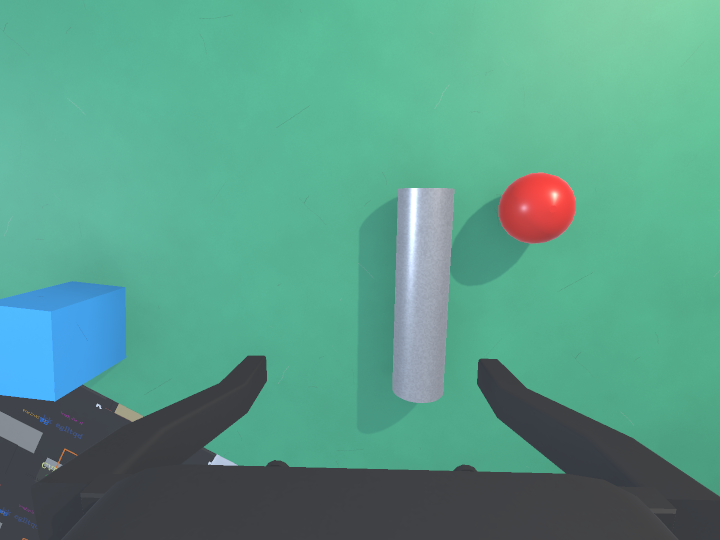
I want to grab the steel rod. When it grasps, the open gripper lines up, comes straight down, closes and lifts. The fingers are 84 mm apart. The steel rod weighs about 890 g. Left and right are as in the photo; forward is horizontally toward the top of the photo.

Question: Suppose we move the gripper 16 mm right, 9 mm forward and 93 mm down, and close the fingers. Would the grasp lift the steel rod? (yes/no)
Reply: yes

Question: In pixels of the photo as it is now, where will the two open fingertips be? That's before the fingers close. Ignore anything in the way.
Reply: (332, 293) and (462, 294)

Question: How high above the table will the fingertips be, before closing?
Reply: 13 mm

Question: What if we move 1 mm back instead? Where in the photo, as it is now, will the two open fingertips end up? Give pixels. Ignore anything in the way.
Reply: (267, 370) and (477, 373)

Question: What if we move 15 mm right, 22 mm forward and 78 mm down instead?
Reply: (326, 278) and (467, 279)

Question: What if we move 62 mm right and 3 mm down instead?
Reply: (421, 368) and (634, 371)

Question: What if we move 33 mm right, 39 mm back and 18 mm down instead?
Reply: (350, 431) and (533, 435)

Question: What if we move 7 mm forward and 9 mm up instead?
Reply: (258, 363) and (485, 367)
